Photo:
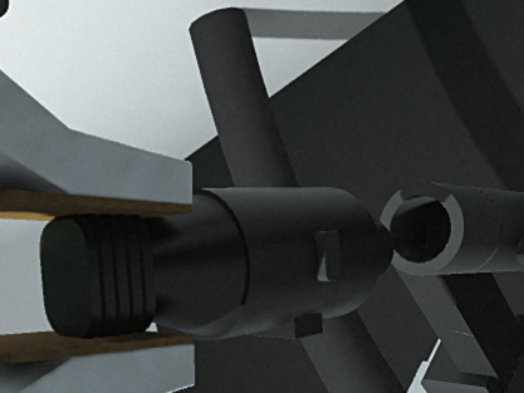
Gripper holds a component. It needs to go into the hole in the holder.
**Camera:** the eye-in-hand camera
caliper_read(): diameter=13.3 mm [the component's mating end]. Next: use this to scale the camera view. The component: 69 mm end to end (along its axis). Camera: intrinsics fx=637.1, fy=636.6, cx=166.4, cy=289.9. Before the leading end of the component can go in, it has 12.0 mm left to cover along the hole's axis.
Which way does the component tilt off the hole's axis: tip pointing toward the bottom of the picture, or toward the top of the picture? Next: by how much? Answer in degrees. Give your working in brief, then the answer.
Tip at (369, 248)
50 mm back along its center line: (173, 267)
If it were straight, that would be at (172, 248)
The difference has a component of 19.0 px toward the bottom of the picture
At about 6.43 px/mm, that's 19.0 / 6.43 = 3.0 mm
Its rear end leans asin(3.0 / 50) = 3° that way, so its tip points toward the top of the picture
=> Up, 3°
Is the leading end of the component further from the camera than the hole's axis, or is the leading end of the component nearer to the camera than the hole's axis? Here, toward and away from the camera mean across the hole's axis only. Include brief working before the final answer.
Tip at (369, 248), hole at (418, 229)
Gap along the axis ≈ 12.0 mm
Pushed straight in, it lands at (404, 248)
Its miss has a component of 13.9 px further from the camera
Scale that way ≈ 4.28 px/mm
Offset = 13.9 / 4.28 = 3.2 mm
=> Further
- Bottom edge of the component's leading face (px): (369, 275)
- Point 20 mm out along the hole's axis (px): (359, 227)
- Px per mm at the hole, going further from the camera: 4.4
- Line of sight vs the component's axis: 36°
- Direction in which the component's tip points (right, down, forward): [0.80, -0.10, 0.59]
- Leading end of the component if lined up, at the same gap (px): (384, 228)
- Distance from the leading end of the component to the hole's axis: 5.2 mm
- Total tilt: 3°
